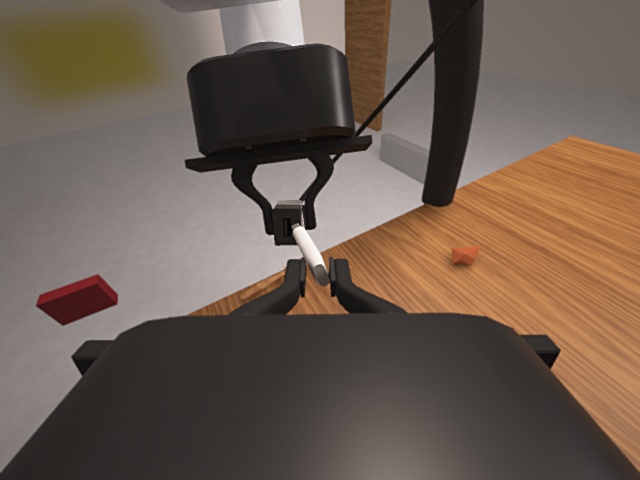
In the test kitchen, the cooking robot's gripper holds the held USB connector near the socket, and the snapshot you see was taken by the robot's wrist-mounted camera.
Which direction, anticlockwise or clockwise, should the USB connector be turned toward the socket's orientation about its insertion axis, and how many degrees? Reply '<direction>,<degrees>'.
clockwise,21.1
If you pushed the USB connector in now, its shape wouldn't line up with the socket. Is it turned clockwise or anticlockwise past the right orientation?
It's turned anticlockwise past it.
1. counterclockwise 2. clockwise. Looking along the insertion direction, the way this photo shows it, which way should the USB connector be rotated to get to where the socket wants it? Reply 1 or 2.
2
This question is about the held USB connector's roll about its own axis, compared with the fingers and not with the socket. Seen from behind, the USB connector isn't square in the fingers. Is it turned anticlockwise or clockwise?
anticlockwise
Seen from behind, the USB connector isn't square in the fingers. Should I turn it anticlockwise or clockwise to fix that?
clockwise
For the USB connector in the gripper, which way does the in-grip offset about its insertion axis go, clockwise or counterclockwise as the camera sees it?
counterclockwise
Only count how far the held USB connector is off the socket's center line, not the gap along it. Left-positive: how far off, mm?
-8 mm
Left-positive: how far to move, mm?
8 mm
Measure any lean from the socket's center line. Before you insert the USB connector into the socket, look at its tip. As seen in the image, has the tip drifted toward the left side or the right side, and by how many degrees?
The left side, 16.0 degrees
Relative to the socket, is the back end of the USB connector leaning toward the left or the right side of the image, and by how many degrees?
Toward the right side, 16.0 degrees
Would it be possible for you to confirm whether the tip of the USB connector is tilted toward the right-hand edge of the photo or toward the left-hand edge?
It is tilted toward the left-hand edge.
